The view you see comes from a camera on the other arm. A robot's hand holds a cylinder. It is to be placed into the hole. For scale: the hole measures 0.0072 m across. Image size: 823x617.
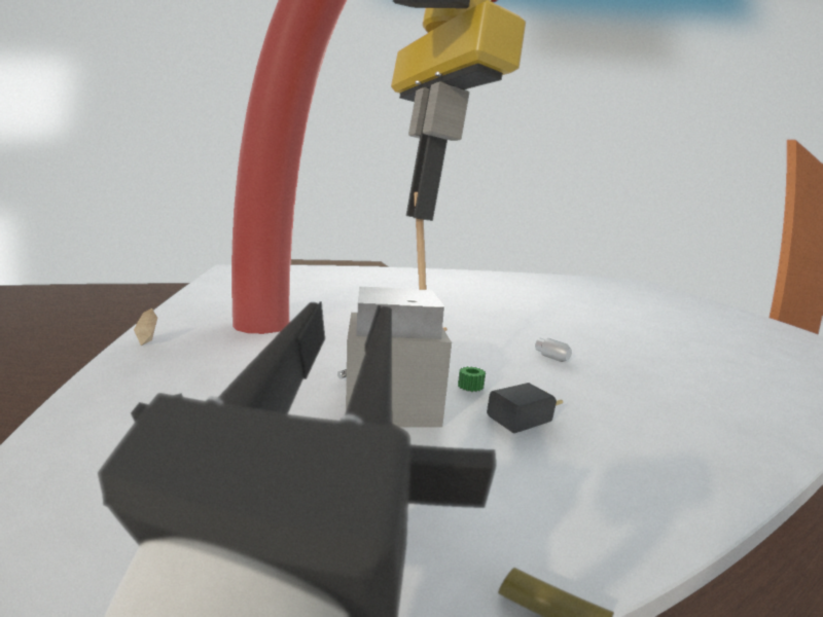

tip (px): (422,290)
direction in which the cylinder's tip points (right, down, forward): [0.04, 1.00, 0.02]
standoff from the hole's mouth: 8 mm
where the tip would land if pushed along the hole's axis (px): (421,301)

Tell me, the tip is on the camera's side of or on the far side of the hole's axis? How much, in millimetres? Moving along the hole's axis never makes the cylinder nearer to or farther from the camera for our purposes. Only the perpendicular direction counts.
Hard to tell from this view: somewhere between 8 mm to the camera's side and 7 mm to the far side. A closer look or another angle would help.

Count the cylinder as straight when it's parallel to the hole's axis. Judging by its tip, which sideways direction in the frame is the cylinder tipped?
Right

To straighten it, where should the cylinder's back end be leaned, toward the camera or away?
It should be leaned toward the camera.

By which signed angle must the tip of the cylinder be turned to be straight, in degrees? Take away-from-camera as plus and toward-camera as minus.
+12°
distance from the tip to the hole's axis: 8 mm
